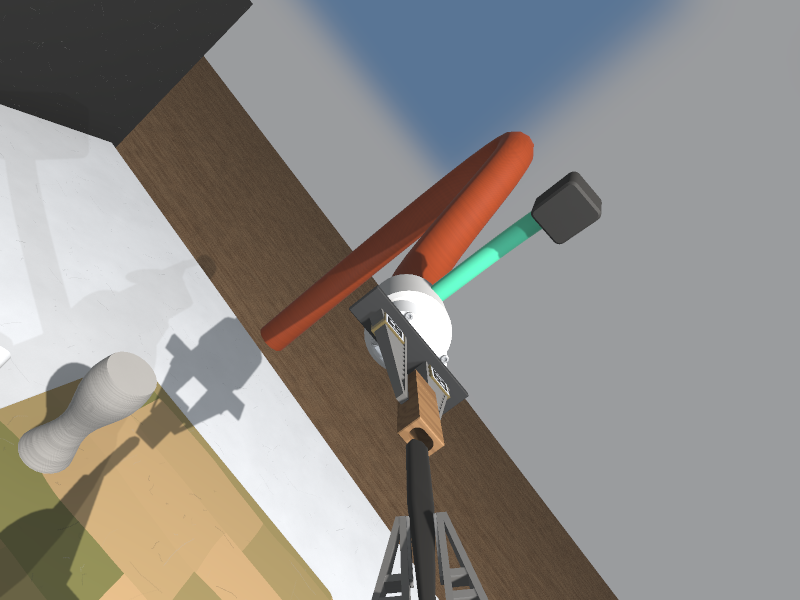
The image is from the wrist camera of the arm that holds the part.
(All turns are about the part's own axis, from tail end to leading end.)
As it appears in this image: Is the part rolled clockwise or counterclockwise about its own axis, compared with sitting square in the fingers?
Clockwise
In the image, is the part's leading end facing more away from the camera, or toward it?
Away
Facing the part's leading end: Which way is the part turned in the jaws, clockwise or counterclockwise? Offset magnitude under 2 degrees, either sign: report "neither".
Counterclockwise
